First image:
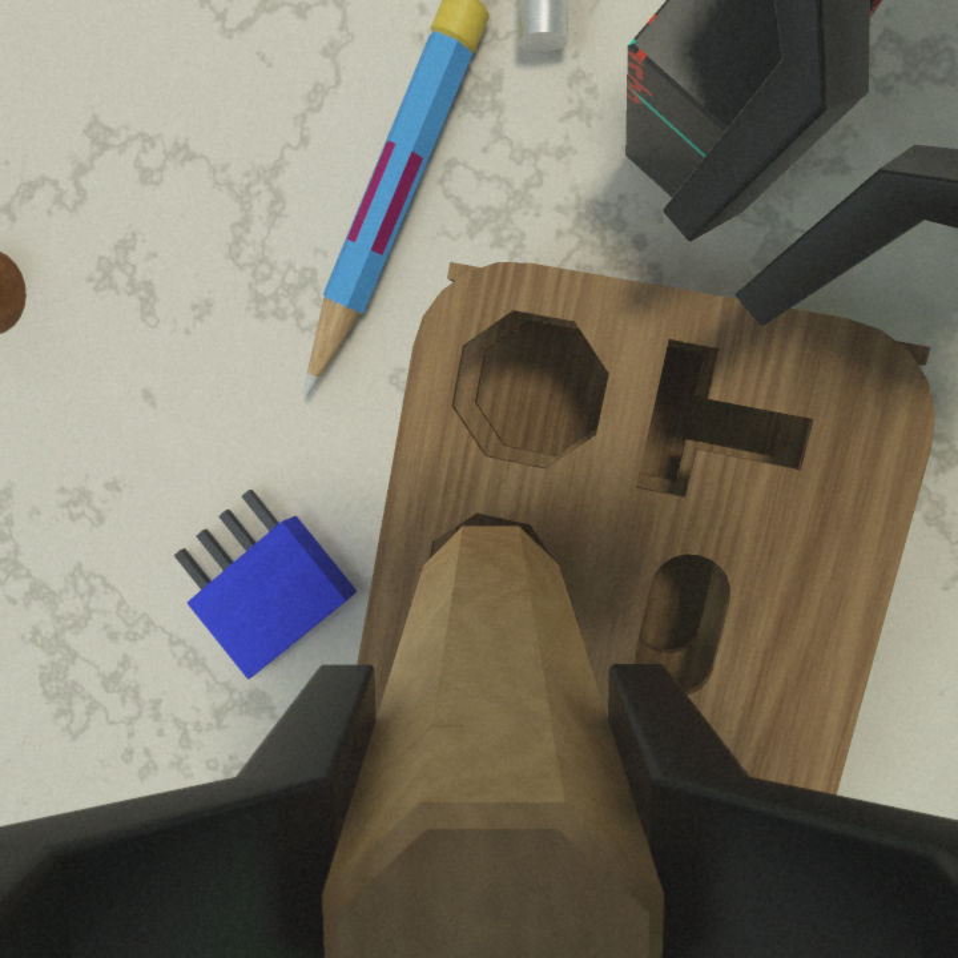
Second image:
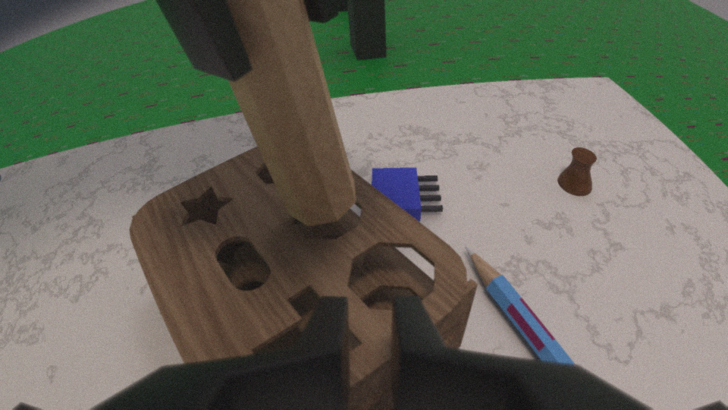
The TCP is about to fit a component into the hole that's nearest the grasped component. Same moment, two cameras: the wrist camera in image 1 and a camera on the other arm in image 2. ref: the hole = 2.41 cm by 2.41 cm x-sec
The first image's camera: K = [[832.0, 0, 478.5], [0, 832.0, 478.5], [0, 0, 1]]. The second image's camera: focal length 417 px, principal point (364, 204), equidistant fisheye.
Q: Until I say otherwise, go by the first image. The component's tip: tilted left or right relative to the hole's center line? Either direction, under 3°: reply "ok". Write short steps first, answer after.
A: Tip at (491, 590)
50 mm back along its center line: (491, 715)
If it were straight, that would be at (424, 698)
The difference has a component of 66.4 px right
At about 8.6 px/mm, that's 66.4 / 8.6 = 7.7 mm
Its back end leans asin(7.7 / 50) = 9° that way, so its tip points left
Answer: left

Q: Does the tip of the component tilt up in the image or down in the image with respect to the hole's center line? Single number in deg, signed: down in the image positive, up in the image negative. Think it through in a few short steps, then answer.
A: Tip at (491, 590)
50 mm back along its center line: (491, 715)
If it were straight, that would be at (424, 698)
The difference has a component of 14.6 px down in the image
At about 8.39 px/mm, that's 14.6 / 8.39 = 1.7 mm
Its back end leans asin(1.7 / 50) = 2° that way, so its tip points up in the image
Answer: -2
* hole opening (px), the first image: (491, 582)
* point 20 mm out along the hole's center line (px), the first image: (471, 612)
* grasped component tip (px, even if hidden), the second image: (322, 200)
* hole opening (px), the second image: (326, 214)
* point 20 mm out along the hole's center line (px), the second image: (320, 170)
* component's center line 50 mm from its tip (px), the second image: (277, 75)
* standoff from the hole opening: 7.9 mm
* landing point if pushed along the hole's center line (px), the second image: (325, 216)
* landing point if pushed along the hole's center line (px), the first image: (497, 579)
